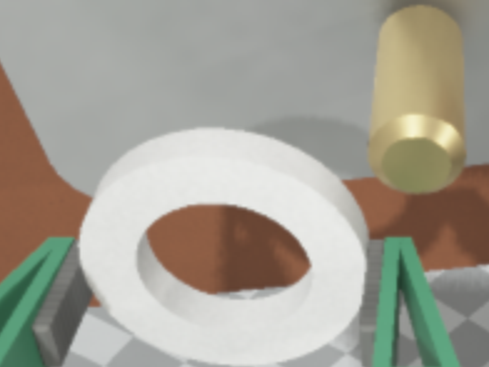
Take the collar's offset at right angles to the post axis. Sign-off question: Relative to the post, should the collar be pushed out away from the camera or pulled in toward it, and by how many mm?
In toward the camera, 13.5 mm

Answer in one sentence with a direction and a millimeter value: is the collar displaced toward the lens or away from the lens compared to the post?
It is displaced 13.5 mm away from the lens.

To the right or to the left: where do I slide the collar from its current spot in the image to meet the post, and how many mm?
To the right, 19.1 mm

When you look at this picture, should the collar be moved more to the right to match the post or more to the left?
right

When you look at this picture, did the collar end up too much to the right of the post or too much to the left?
left
